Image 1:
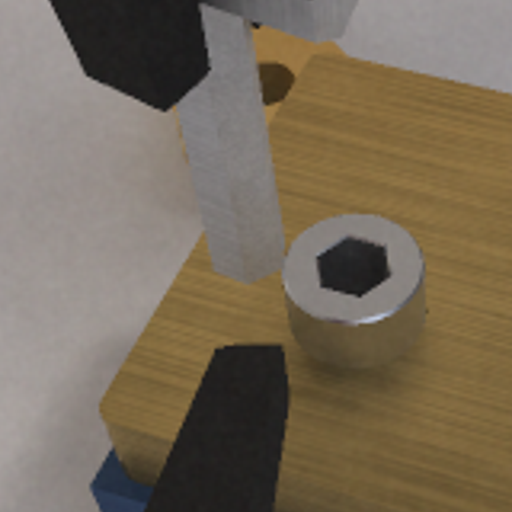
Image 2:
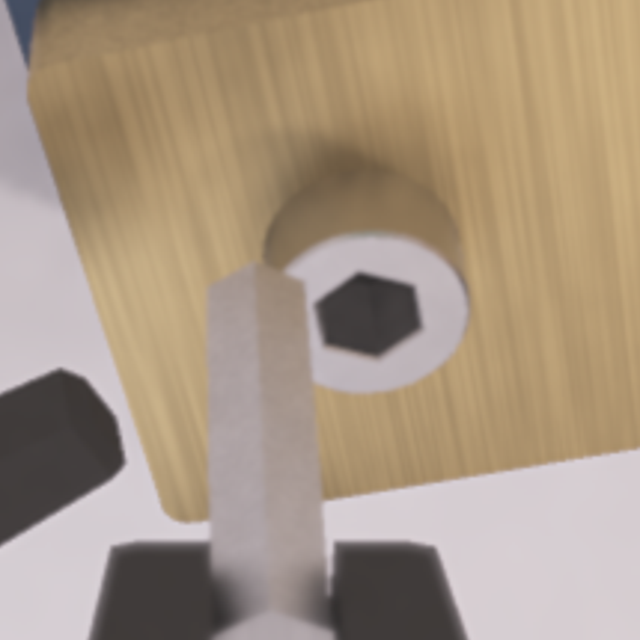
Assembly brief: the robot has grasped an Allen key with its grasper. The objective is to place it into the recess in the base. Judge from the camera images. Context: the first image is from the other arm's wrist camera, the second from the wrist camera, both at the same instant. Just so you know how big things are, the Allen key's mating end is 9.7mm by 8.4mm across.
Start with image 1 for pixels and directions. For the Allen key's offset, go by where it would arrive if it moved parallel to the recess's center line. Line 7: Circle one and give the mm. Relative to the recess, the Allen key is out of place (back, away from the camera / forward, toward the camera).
Forward, toward the camera, 3 mm
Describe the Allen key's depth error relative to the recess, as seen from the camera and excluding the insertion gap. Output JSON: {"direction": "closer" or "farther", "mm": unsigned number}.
{"direction": "closer", "mm": 3}
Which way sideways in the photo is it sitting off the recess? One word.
left
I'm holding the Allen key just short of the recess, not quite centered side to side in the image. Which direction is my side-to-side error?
Leftward.
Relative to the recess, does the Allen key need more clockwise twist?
No.
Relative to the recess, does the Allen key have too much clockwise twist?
Yes.
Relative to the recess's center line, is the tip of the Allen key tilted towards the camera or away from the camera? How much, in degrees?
0°
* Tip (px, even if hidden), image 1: [250, 257]
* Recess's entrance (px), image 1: [353, 265]
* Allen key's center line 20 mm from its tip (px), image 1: [227, 142]
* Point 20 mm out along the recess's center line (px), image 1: [343, 158]
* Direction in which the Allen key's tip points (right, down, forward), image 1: [-0.02, 0.64, 0.77]
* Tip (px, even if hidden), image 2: [257, 302]
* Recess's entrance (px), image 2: [368, 317]
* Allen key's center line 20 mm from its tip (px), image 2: [264, 455]
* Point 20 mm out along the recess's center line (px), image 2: [385, 461]
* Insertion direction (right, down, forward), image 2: [0.00, -0.64, 0.77]
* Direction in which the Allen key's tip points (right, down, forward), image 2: [0.00, -0.64, 0.77]
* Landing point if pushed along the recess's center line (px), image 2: [254, 250]
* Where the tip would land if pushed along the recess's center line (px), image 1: [257, 295]
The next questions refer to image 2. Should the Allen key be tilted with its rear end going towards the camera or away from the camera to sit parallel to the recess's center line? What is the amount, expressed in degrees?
0°
